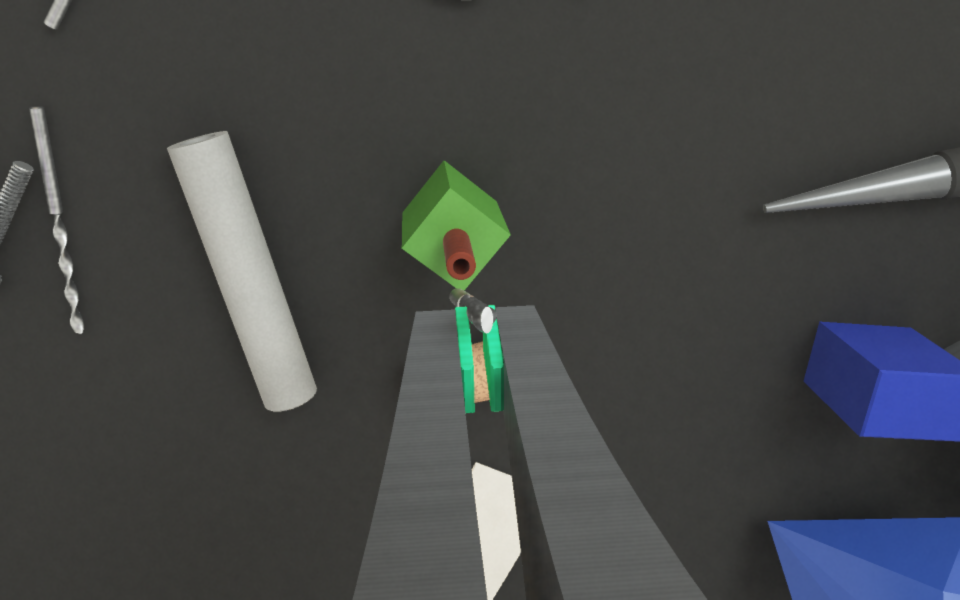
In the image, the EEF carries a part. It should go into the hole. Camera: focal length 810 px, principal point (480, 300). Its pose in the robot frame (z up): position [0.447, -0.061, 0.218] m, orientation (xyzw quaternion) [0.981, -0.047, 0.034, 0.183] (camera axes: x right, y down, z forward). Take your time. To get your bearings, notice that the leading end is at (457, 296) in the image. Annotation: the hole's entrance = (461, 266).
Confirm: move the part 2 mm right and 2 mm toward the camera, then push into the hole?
No. Tilt the part's rear end 3° left and 17° away from the camera, pivoting on its leading end. Then make that move, and guide it straight in.

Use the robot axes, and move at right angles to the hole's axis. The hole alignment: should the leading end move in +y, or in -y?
+y

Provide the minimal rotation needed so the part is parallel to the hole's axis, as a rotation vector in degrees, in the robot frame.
[18, -2, 0]

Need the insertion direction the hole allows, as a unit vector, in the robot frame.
[0.00, 0.00, -1.00]

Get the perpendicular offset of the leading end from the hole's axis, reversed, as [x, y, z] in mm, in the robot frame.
[1.7, 2.3, 0.0]

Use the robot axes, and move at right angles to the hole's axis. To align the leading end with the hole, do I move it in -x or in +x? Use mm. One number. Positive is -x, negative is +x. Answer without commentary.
-2

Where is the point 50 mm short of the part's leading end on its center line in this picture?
(479, 313)

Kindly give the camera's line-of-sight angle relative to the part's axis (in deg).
5°

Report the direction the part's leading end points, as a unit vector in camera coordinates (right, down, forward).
[-0.09, -0.05, 0.99]

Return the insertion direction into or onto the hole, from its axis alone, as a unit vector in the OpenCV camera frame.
[-0.08, -0.36, 0.93]

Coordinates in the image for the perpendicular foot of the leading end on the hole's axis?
(464, 284)

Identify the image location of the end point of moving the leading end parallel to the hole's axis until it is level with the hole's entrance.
(454, 277)
